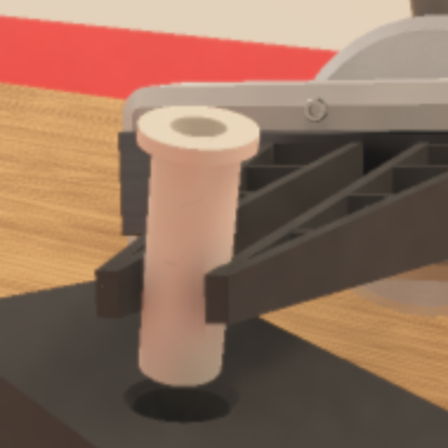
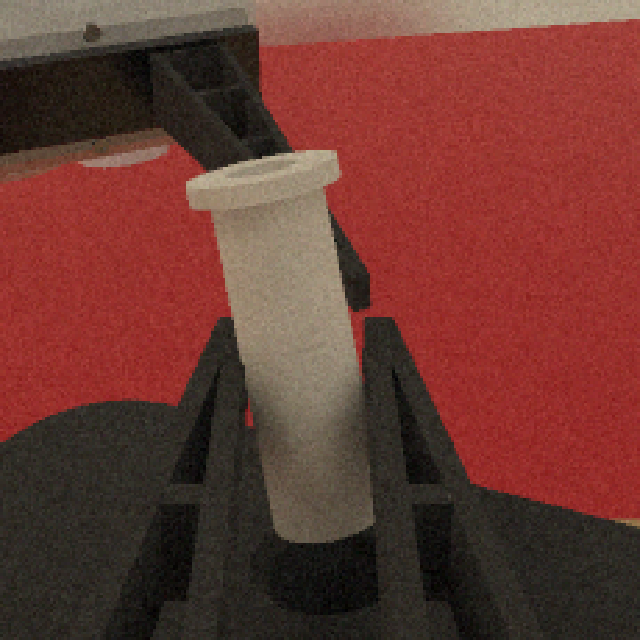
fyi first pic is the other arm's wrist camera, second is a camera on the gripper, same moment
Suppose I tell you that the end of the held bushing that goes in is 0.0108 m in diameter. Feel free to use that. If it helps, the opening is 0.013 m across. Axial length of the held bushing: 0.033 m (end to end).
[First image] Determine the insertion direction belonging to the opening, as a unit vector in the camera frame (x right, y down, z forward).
[-0.01, 0.93, 0.36]
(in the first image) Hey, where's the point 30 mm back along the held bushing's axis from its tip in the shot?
(196, 150)
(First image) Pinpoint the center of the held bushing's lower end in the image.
(179, 364)
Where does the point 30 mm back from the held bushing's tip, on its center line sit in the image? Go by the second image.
(267, 199)
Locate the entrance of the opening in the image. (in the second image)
(330, 559)
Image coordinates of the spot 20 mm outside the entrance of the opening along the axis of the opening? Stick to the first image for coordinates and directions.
(185, 253)
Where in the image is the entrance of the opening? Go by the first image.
(181, 398)
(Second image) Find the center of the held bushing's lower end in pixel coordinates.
(330, 513)
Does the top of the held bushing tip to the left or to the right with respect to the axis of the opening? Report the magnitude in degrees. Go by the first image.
Right, 3°
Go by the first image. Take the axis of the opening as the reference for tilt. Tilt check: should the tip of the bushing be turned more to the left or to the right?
right
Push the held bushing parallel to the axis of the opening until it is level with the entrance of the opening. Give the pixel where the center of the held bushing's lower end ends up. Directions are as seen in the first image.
(179, 397)
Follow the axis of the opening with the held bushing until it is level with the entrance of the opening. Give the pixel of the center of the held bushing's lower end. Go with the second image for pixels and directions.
(335, 560)
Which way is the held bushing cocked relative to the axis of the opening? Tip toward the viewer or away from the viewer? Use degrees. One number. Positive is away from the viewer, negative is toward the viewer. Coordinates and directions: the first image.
+8
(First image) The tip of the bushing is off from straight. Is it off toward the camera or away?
away
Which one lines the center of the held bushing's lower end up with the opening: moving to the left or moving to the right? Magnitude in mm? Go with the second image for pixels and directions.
0 mm
